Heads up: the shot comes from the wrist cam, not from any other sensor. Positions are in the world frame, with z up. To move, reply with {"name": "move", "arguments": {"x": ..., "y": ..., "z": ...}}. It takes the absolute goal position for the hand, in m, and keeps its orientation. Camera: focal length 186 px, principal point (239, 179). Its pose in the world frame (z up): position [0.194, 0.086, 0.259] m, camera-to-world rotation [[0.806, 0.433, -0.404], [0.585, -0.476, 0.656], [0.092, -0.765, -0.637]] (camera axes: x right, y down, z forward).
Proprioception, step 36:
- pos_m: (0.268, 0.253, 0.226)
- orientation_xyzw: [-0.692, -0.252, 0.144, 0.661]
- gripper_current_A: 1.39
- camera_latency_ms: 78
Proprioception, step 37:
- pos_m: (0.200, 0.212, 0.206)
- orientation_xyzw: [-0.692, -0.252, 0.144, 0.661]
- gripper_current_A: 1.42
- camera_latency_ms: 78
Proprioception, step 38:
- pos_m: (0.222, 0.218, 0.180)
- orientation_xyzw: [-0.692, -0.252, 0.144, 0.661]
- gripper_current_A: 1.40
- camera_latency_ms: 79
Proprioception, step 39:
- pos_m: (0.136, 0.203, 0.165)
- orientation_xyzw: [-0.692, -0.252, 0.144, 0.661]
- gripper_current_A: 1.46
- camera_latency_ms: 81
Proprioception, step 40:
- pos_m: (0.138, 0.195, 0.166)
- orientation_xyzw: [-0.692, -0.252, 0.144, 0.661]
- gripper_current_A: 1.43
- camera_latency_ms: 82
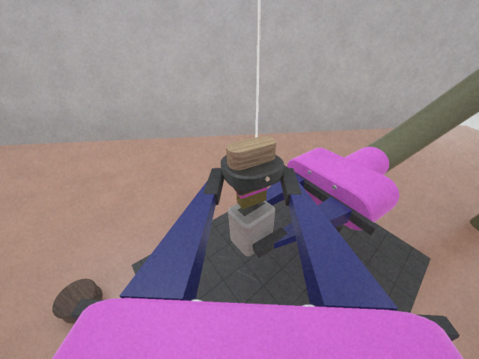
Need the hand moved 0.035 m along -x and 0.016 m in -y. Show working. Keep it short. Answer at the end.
Now at (0.138, 0.195, 0.166)
Move by (-0.035, -0.016, 0.000)
x: 0.138 - 0.035 = 0.103
y: 0.195 - 0.016 = 0.179
z: 0.166 + 0.000 = 0.166
Final answer: {"name": "move", "arguments": {"x": 0.103, "y": 0.179, "z": 0.166}}
